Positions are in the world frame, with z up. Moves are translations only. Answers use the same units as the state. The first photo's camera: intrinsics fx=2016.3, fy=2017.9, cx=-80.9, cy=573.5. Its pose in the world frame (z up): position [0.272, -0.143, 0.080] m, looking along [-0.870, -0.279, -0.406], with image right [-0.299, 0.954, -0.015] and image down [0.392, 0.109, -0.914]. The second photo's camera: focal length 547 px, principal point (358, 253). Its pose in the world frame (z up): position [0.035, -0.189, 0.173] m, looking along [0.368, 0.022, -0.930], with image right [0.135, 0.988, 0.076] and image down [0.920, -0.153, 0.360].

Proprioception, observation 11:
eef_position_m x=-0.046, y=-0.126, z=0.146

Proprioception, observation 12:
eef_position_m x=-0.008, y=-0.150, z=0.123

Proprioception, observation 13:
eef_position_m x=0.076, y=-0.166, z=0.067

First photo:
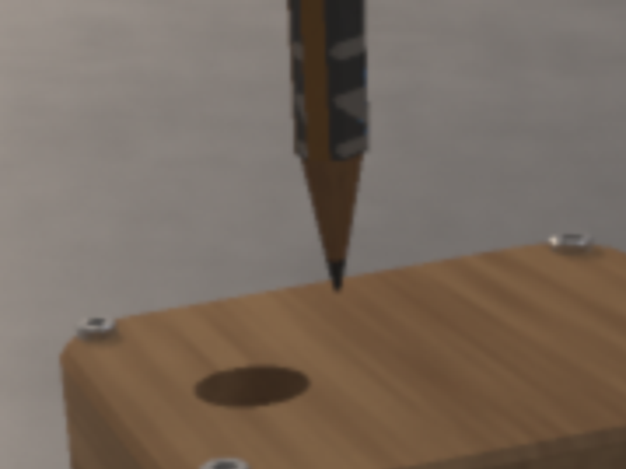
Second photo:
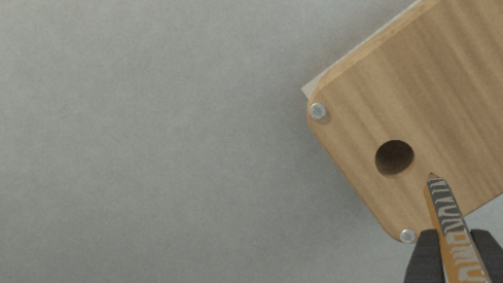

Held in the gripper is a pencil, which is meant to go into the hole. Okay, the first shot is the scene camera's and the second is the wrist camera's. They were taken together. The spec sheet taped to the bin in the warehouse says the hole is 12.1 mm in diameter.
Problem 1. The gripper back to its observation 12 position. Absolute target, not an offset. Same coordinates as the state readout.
x=-0.008, y=-0.150, z=0.123
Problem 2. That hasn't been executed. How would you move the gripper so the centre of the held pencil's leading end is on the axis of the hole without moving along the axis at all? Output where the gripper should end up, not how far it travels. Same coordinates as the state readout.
x=0.074, y=-0.175, z=0.066
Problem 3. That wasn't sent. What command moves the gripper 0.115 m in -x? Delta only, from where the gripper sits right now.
x=-0.115, y=0.000, z=0.000
